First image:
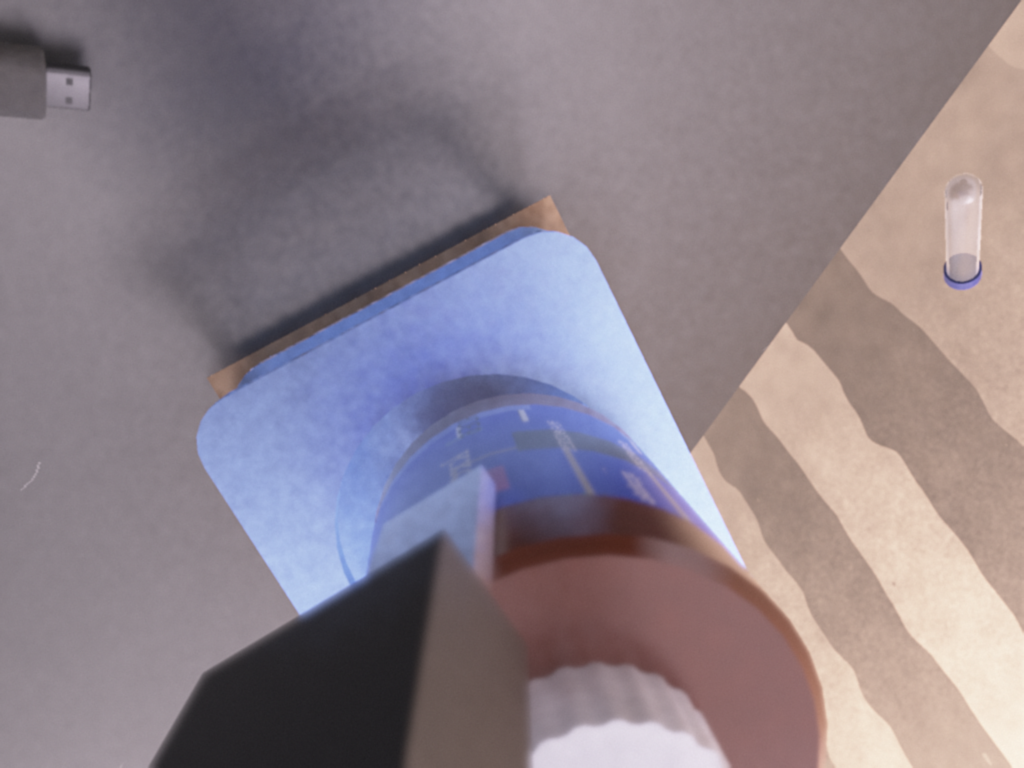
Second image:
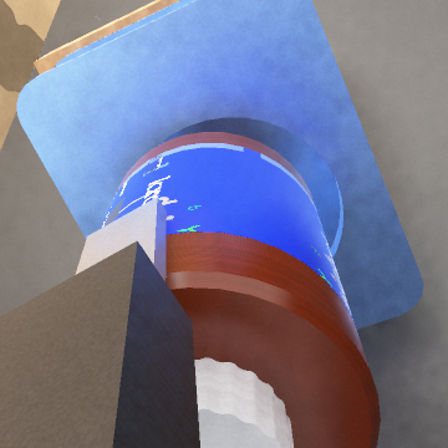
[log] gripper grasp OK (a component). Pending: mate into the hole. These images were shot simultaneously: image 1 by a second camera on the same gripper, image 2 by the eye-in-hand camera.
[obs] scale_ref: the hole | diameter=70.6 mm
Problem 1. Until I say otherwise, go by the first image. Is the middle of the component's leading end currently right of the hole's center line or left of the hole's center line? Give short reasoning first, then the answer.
Leading end at (521, 532), hole at (490, 524)
Gap along the axis ≈ 5.4 mm
Pushed straight in, it lands at (518, 523)
Its miss has a component of 27.2 px right
Scale that way ≈ 4.35 px/mm
Offset = 27.2 / 4.35 = 6.3 mm
Answer: Right
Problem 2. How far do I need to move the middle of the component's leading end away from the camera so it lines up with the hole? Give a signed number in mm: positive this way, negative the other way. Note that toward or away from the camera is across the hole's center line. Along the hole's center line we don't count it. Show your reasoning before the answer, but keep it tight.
The first image: leading end at (521, 532), hole at (490, 524)
The second image: leading end at (212, 226), hole at (232, 221)
Let g be the gap along the axis, d the offset away from the first image's camera, and s the offset to the right in the first image
s ≈ 6.2 mm
In the first image it looks 3.2 mm out along the axis: 0.38 g + 0.93 d - 0.04 s = 3.2
In the second image it looks 1.8 mm out along the axis: 0.44 g - 0.89 d + 0.13 s = 1.8
Solving: g = 5.3 mm, d = 1.5 mm
Answer: -1.5
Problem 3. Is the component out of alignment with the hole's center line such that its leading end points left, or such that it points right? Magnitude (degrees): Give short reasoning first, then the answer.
Leading end at (521, 532)
50 mm back along its center line: (554, 647)
If it were straight, that would be at (554, 647)
The difference has a component of 0.0 px left
At about 6.02 px/mm, that's 0.0 / 6.02 = 0.0 mm
Its rear end leans asin(0.0 / 50) = 0° that way
Answer: 0°
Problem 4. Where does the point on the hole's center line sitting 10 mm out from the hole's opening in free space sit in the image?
(494, 541)
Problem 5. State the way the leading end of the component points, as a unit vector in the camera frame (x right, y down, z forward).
[-0.10, -0.21, 0.97]
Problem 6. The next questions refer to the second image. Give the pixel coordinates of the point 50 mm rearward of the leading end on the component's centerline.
(207, 323)
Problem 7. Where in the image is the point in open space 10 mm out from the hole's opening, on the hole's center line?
(233, 235)
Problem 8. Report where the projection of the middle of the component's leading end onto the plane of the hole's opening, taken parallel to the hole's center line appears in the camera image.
(213, 219)
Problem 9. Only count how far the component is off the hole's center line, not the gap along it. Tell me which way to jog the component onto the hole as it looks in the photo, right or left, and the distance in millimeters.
Right, 6.4 millimeters
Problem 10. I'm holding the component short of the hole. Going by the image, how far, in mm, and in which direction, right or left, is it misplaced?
6.4 mm, left
